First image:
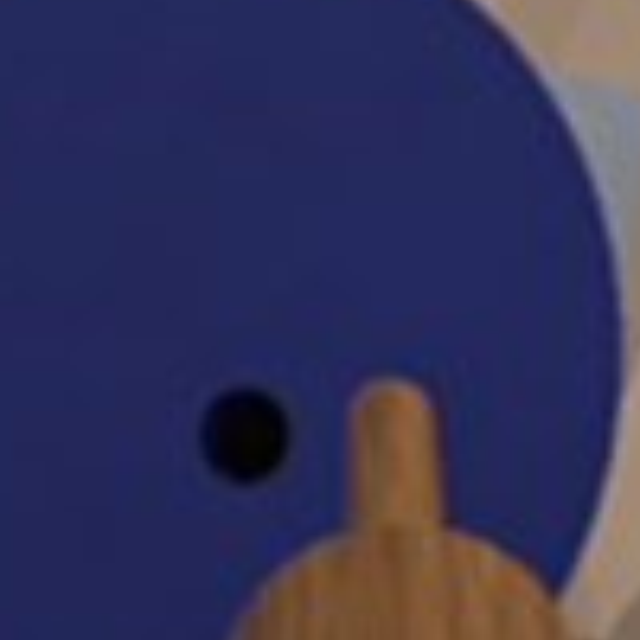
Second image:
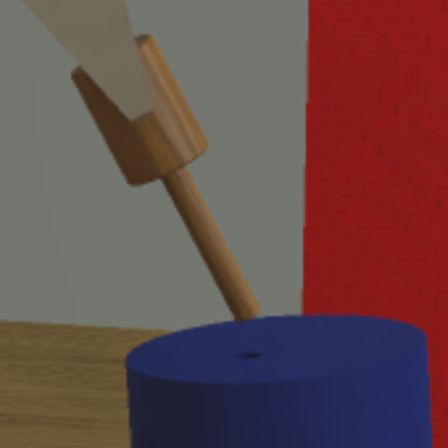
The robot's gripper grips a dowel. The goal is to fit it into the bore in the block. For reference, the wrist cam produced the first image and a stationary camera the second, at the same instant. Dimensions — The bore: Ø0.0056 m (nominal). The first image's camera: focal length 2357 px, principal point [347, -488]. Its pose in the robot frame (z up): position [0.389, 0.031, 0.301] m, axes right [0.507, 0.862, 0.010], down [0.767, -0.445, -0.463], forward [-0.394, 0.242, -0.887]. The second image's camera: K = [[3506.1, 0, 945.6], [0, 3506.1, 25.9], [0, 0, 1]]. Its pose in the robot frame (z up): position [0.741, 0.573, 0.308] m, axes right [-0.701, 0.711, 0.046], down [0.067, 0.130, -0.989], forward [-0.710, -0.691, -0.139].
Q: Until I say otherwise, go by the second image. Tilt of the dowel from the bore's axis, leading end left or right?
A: right
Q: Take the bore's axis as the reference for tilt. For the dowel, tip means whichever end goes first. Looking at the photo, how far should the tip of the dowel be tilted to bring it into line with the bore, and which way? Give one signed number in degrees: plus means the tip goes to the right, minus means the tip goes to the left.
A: -23°
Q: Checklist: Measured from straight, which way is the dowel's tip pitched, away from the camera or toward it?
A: The tip is pitched 2° away from the camera.
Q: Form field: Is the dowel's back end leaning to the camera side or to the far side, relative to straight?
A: The back end leans 2° to the camera side.
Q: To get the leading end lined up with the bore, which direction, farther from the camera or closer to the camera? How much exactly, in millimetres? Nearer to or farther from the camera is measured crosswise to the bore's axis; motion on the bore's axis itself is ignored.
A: 8.6 mm farther
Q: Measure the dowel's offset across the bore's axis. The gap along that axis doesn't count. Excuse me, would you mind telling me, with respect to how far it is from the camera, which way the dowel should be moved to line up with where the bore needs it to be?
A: Farther from the camera
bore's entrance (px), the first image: [244, 435]
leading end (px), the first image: [389, 422]
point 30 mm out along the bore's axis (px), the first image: [214, 414]
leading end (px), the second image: [248, 316]
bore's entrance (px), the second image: [246, 355]
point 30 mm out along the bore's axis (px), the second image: [236, 198]
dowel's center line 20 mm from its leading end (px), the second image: [199, 222]
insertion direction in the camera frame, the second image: [0.03, 0.99, 0.14]
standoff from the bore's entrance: 9.3 mm
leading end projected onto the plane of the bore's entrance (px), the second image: [251, 365]
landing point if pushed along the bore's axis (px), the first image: [388, 428]
